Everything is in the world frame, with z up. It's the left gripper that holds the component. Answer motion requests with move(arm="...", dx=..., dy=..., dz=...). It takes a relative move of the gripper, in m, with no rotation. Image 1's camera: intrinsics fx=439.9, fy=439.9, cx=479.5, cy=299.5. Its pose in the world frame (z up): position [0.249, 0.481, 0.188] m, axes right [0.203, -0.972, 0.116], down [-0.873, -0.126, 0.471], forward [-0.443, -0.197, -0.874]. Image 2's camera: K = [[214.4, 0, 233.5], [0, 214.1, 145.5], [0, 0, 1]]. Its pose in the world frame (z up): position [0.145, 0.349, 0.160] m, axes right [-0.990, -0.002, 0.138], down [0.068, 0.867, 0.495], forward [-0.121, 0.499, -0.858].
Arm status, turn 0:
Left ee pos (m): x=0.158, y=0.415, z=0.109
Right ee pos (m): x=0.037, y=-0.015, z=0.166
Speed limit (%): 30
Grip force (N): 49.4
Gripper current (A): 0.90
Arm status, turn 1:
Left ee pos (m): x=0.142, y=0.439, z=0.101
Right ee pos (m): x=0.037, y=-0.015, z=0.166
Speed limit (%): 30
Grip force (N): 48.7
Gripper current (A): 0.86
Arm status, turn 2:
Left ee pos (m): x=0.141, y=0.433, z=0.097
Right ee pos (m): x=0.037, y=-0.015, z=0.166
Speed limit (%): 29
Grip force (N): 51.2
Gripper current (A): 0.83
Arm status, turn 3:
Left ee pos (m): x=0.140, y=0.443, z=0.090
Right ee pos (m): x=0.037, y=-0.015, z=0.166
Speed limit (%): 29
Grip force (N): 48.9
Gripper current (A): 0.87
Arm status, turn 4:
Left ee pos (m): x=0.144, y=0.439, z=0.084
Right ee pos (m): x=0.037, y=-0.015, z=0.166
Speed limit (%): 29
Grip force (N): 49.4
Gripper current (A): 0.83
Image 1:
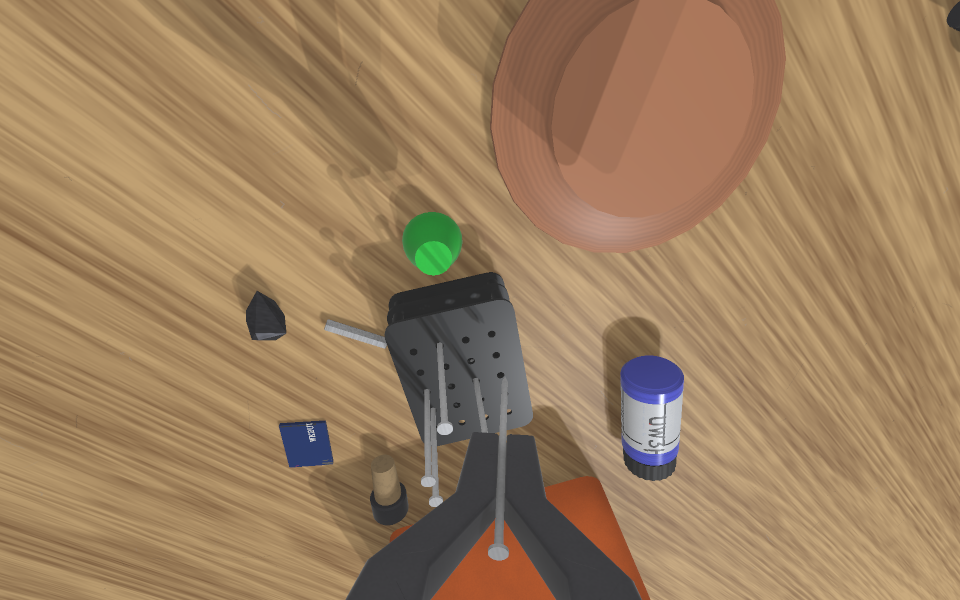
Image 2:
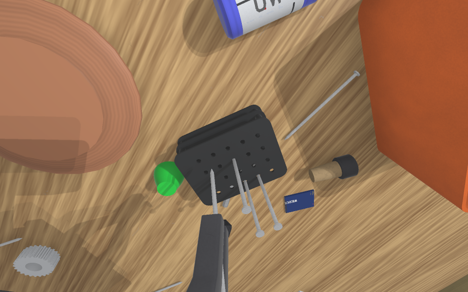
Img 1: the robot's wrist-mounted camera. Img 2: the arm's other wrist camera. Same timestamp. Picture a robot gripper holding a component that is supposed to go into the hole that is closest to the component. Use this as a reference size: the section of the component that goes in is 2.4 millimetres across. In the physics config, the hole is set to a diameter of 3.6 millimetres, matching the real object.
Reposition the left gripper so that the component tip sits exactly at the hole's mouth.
move(arm="left", dx=-0.002, dy=0.001, dz=-0.018)
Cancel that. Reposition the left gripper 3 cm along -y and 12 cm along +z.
move(arm="left", dx=0.000, dy=-0.030, dz=0.120)
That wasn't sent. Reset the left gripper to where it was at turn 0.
move(arm="left", dx=0.014, dy=-0.024, dz=0.025)
